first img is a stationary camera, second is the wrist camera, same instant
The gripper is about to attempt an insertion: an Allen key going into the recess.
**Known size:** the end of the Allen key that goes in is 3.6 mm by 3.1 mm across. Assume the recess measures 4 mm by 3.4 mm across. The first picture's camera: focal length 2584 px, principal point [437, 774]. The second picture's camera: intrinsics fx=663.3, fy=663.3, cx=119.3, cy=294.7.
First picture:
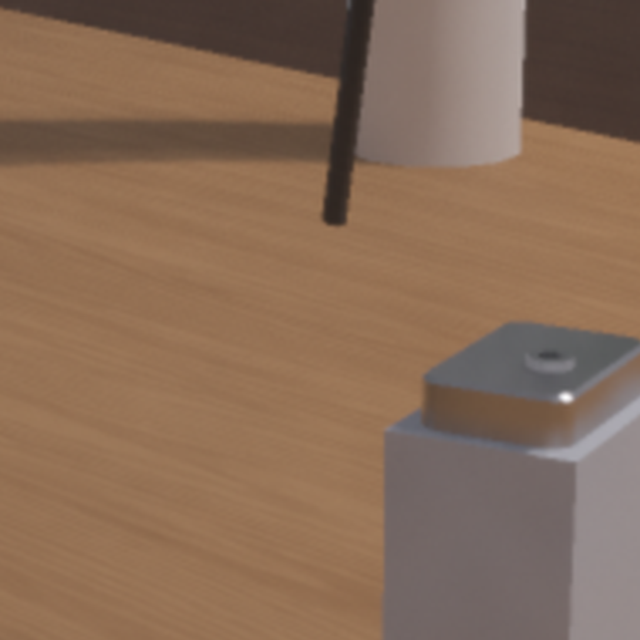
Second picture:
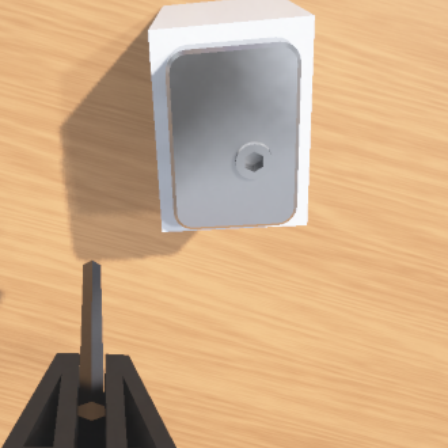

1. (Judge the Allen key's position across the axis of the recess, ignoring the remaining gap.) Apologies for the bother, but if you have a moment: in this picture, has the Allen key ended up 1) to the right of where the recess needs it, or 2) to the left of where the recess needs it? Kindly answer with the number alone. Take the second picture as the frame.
2
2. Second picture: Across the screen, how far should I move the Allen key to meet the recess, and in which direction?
27.8 mm to the right
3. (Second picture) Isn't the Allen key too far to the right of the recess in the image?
No
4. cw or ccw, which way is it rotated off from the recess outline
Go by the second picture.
cw
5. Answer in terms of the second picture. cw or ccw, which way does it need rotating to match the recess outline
ccw
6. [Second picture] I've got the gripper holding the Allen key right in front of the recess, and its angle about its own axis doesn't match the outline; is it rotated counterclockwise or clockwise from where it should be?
It's rotated 7.7° clockwise from where it should be.
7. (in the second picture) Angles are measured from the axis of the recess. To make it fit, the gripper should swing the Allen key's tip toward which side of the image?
Right
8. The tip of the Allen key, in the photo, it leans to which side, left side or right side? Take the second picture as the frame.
left
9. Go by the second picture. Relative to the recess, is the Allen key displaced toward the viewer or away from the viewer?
Away from the viewer
